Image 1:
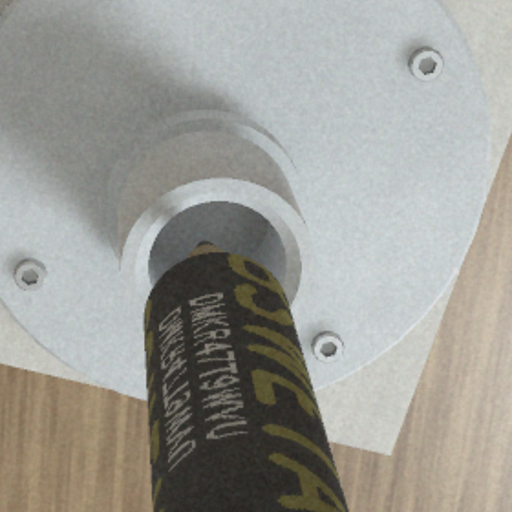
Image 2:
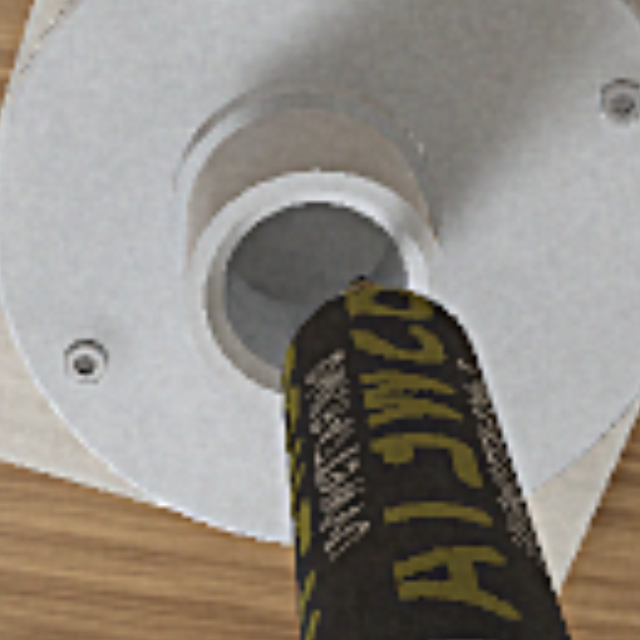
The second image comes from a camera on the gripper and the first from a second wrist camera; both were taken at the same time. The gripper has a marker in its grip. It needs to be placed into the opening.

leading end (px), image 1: (204, 246)
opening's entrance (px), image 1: (218, 271)
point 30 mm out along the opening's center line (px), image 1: (238, 359)
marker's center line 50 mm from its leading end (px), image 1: (231, 411)
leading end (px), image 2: (361, 284)
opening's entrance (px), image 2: (316, 296)
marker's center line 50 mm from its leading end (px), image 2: (403, 496)
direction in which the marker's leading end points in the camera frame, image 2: [0.01, -0.31, 0.95]
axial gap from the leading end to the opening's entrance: 2 mm
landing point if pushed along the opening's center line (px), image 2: (359, 279)
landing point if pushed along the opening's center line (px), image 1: (203, 242)
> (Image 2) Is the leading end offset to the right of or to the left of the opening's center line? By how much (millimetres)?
right, 5 mm
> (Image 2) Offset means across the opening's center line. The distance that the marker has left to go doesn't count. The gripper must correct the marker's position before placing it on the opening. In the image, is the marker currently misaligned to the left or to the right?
To the right
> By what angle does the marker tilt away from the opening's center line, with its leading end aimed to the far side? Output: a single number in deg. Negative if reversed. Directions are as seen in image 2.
1
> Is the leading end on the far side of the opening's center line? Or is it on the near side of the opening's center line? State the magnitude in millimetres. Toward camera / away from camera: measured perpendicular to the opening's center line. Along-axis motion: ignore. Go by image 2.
near side, 1 mm
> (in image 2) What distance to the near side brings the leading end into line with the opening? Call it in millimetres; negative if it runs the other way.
-1
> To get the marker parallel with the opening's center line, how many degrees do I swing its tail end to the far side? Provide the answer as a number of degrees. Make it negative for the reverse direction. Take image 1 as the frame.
-1
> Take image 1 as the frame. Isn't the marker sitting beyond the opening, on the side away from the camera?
No
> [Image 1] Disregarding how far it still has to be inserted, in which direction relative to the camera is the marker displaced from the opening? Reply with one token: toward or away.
toward
